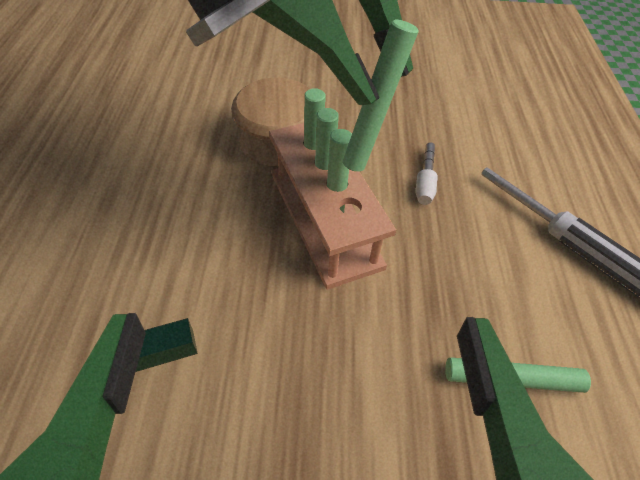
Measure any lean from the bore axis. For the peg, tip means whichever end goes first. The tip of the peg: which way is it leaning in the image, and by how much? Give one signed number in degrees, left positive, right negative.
12°
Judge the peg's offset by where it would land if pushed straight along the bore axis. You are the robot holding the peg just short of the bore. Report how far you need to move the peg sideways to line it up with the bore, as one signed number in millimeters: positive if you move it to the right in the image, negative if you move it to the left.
+1.1 mm
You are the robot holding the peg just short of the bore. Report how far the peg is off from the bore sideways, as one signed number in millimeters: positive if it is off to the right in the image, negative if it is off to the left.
-1.1 mm
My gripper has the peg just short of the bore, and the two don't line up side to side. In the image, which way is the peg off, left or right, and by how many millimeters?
Left, 1.1 mm
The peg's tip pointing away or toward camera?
toward
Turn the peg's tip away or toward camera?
away
